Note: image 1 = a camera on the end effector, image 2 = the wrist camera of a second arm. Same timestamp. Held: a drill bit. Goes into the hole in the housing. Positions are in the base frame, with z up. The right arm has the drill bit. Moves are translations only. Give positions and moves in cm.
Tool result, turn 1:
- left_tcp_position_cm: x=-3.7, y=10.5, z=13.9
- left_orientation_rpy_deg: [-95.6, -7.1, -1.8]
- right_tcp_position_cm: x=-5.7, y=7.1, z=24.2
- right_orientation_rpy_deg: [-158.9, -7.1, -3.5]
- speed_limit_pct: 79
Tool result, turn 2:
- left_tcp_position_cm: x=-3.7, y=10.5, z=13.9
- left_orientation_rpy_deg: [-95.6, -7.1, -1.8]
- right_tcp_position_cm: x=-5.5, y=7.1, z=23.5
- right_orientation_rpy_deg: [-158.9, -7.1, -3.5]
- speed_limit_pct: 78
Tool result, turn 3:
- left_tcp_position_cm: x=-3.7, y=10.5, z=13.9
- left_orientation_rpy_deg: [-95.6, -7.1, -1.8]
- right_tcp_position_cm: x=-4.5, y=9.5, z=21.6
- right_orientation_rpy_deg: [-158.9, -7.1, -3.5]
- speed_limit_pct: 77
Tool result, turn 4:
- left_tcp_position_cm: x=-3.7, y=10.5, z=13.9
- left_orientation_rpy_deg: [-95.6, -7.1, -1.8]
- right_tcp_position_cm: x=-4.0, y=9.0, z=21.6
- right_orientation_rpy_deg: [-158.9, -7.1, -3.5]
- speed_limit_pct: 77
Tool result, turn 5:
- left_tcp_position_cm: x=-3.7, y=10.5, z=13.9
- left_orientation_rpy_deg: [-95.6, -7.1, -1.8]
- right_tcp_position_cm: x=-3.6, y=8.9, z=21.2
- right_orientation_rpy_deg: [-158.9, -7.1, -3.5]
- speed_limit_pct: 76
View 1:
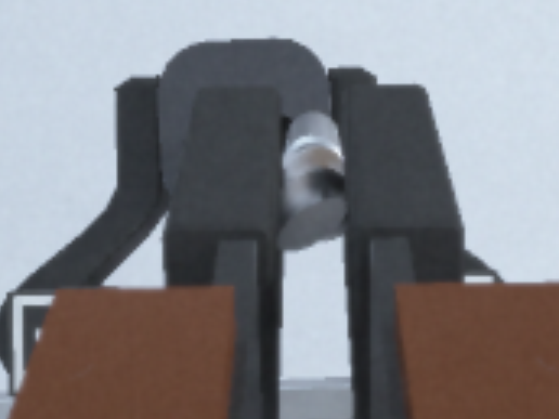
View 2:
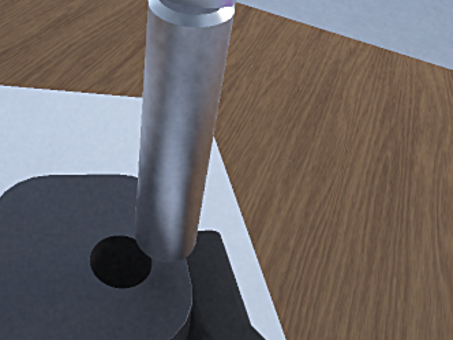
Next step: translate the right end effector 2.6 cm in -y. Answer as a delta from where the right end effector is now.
x=0.0, y=-2.6, z=0.0

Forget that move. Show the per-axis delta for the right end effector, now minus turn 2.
x=1.9, y=1.8, z=-2.3
